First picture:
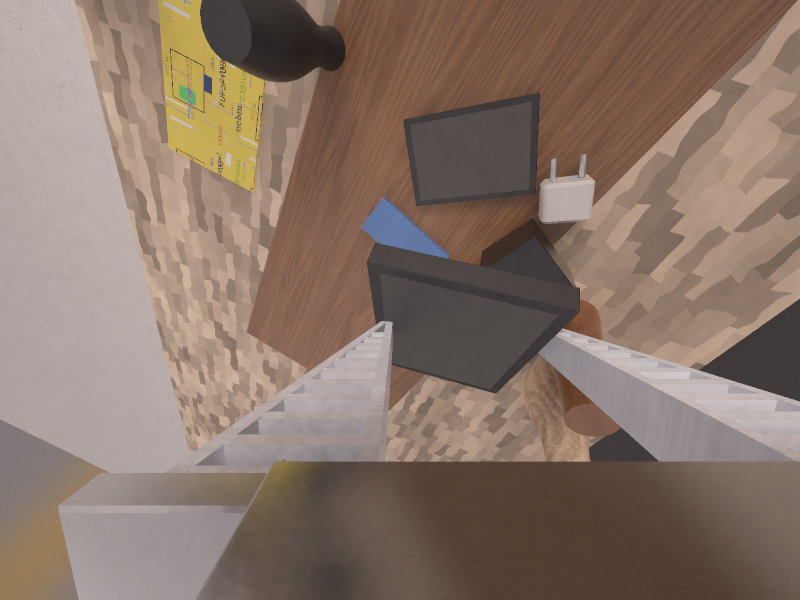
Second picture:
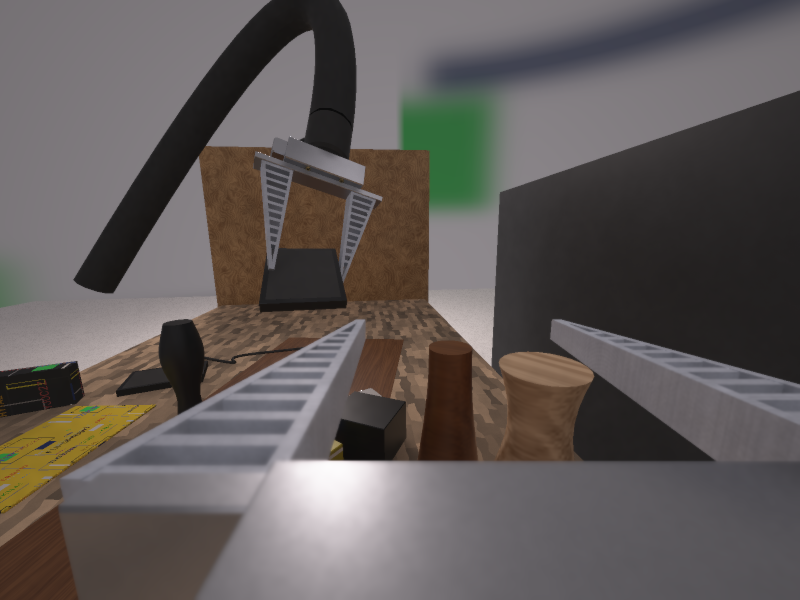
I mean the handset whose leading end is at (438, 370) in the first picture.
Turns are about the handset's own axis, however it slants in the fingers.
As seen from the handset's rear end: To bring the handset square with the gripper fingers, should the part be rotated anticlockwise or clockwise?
Anticlockwise

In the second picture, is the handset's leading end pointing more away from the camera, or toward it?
Toward

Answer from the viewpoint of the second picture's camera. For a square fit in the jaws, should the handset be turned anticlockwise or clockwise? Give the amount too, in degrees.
Clockwise, 16 degrees

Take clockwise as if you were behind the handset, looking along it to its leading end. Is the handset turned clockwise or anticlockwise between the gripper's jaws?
Clockwise
